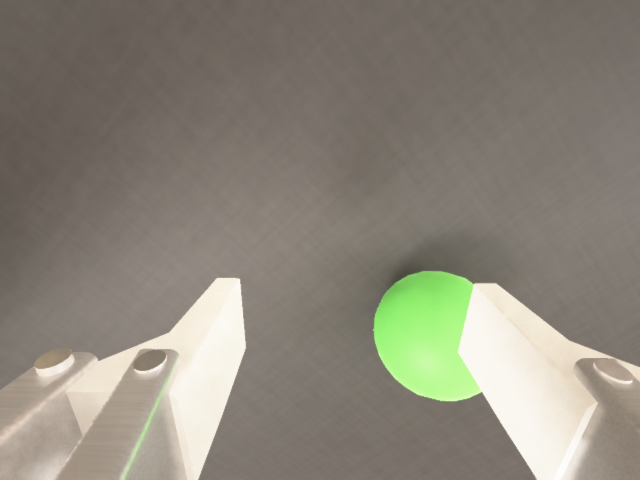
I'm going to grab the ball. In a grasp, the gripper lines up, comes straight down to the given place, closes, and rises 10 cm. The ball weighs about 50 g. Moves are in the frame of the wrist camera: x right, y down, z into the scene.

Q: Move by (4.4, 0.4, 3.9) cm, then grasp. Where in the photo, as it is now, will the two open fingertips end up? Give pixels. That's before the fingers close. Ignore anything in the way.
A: (374, 300) and (525, 303)

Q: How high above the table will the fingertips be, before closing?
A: 3.1 cm

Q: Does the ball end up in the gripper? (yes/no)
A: yes

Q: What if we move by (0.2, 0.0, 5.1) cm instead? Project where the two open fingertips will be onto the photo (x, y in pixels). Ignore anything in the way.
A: (278, 286) and (415, 289)

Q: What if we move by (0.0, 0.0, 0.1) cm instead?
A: (243, 314) and (464, 319)

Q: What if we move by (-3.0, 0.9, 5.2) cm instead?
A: (207, 304) and (344, 307)

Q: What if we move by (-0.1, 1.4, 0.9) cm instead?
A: (245, 353) and (446, 357)
